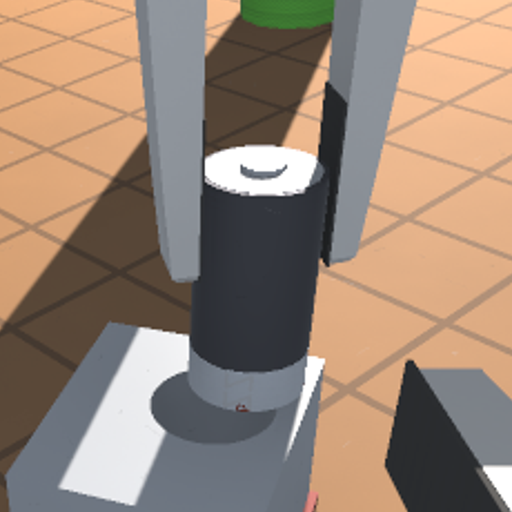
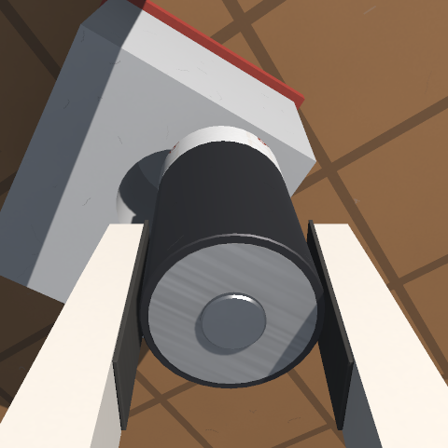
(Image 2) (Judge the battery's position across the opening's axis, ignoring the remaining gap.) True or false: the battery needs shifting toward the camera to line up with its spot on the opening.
False

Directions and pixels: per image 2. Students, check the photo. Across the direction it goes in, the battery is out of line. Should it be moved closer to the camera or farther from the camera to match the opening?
Farther

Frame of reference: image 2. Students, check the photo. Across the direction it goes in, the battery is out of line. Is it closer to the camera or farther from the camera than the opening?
Closer

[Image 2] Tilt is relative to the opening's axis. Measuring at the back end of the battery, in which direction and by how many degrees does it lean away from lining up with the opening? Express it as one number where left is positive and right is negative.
-2°

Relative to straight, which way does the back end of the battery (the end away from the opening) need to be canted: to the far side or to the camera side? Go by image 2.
Far side

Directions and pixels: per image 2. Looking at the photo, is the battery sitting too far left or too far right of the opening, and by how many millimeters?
Too far right, 8 mm

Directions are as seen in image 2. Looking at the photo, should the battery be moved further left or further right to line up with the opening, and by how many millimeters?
Further left, 8 mm

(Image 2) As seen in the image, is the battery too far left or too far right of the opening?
Too far right
